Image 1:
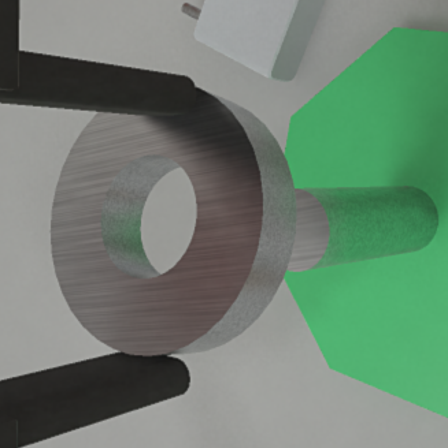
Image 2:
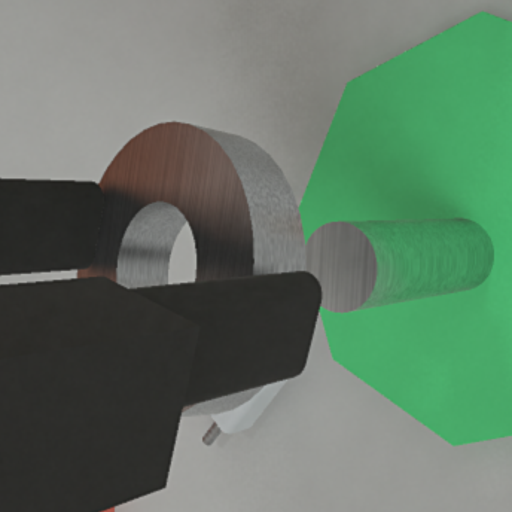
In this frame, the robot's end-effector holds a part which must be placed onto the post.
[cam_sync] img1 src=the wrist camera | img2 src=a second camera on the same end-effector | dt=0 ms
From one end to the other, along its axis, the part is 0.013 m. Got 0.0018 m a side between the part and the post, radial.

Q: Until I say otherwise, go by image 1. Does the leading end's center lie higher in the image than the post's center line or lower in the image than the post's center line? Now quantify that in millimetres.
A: 3.8 mm higher
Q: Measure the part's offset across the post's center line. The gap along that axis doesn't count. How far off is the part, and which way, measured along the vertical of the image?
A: 3.8 mm toward the top
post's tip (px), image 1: (293, 230)
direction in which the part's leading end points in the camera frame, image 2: [0.71, 0.08, 0.70]
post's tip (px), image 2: (338, 267)
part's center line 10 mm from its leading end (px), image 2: (165, 269)
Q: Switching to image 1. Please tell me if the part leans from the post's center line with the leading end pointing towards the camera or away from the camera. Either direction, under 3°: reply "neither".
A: away
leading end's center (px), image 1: (185, 223)
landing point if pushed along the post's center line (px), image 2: (325, 261)
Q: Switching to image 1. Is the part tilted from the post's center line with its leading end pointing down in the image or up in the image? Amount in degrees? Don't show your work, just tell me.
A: 9° down
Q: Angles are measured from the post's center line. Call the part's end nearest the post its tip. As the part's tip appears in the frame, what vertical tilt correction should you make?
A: Tip tilted up
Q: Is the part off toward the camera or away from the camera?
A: toward the camera
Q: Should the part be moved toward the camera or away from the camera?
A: away from the camera
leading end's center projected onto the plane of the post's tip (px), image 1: (294, 215)
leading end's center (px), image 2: (206, 272)
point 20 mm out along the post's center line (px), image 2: (286, 272)
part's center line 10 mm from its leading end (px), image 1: (155, 217)
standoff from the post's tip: 41.4 mm
